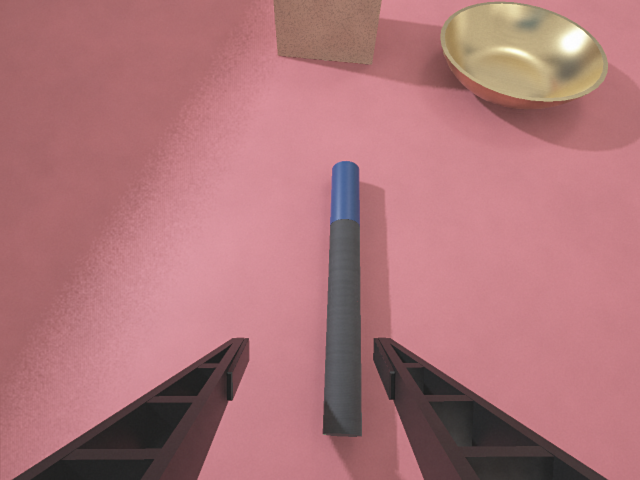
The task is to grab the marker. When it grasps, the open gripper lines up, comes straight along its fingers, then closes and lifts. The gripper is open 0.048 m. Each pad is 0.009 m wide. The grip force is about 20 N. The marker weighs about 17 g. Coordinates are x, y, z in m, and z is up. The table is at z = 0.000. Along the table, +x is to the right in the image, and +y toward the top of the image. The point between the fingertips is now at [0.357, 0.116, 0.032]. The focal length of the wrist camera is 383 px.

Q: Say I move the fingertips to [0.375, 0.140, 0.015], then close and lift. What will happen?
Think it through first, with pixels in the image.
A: Open fingertips: [298, 307] and [403, 307]
Their height above the table: 0.015 m
Way in: clear.
The fingers overlap it by 0.004 m from their tips.
They meet a corner or a slope.
That's too steep for friction to hold.
Answer: It slips out of the fingers as they lift.

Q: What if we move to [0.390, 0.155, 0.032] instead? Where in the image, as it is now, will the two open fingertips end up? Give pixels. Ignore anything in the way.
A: [333, 260] and [441, 260]

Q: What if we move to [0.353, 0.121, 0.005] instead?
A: [251, 354] and [356, 354]

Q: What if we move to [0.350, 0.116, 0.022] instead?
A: [237, 355] and [354, 355]

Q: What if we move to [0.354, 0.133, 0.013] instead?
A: [254, 322] and [359, 322]

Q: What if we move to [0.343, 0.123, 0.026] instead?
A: [219, 336] and [336, 336]
